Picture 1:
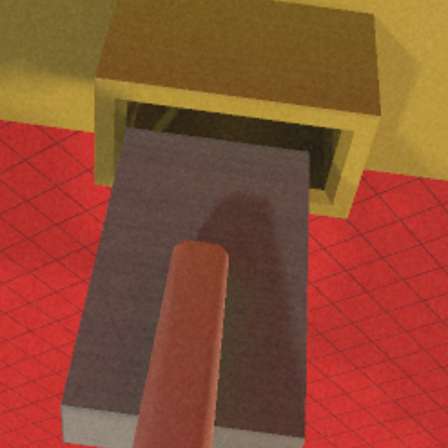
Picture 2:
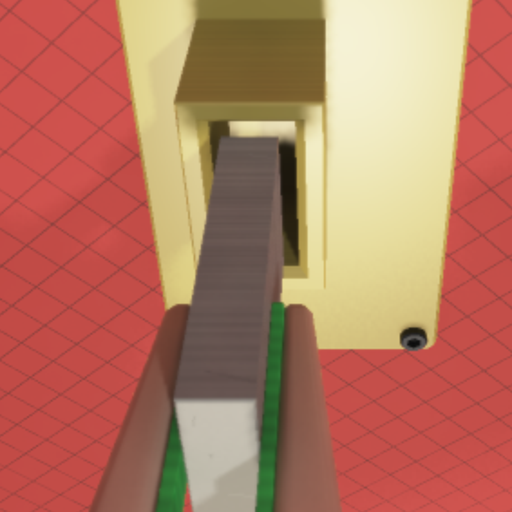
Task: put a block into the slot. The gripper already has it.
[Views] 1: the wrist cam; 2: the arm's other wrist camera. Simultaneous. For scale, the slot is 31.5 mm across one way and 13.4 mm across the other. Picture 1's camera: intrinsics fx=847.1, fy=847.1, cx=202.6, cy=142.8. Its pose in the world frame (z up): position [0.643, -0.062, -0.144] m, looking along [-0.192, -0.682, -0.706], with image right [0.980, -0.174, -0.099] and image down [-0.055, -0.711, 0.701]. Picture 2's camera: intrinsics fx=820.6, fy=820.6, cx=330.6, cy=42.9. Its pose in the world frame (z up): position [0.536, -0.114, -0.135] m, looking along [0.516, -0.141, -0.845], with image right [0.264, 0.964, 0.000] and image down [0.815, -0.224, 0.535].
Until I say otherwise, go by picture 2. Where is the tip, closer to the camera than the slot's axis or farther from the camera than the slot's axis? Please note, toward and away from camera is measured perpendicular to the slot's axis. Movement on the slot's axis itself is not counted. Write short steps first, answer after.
Picture 2: tip at (254, 201), slot at (255, 204)
Picture 1: tip at (215, 158), slot at (228, 154)
Let g be the gap along the axis, d the offset away from picture 2's camera, and s the offset to the right in picture 2
s ≈ -0.3 mm
In picture 2 it looks -0.5 mm out along the axis: 0.69 g + 0.72 d = -0.5
In picture 1 it looks -1.9 mm across the axis (right is positive): 0.99 d + 0.17 s = -1.9
Solving: g = 1.2 mm, d = -1.9 mm
Answer: closer

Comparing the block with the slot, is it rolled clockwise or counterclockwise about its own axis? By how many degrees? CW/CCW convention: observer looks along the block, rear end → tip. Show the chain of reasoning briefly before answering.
Across its tip, its midline runs from (227, 201) to (281, 201)
Matched to the slot, that would run from (227, 201) to (281, 201)
So it's rolled about 0°
Answer: 0°

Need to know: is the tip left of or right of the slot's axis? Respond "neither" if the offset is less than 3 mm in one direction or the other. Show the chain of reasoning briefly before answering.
Tip at (254, 201), slot at (255, 204)
Gap along the axis ≈ 1.2 mm
Pushed straight in, it lands at (254, 195)
Its miss has a component of 2.1 px left
Scale that way ≈ 6.22 px/mm
Offset = 2.1 / 6.22 = 0.3 mm
Answer: neither
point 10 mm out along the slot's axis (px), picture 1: (222, 204)
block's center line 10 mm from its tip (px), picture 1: (208, 209)
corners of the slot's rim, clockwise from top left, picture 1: (125, 107), (342, 137), (324, 197), (123, 170)
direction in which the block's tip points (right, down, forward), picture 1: [0.10, -0.70, 0.71]
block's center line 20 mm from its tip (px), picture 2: (242, 301)
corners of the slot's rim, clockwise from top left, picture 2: (206, 127), (294, 127), (299, 272), (221, 272)
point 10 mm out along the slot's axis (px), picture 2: (250, 250)
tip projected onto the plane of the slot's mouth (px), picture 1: (215, 152)

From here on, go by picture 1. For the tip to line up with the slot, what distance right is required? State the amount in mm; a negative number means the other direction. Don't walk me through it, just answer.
1.9

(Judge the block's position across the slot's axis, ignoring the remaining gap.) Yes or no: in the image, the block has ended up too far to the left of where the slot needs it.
Yes
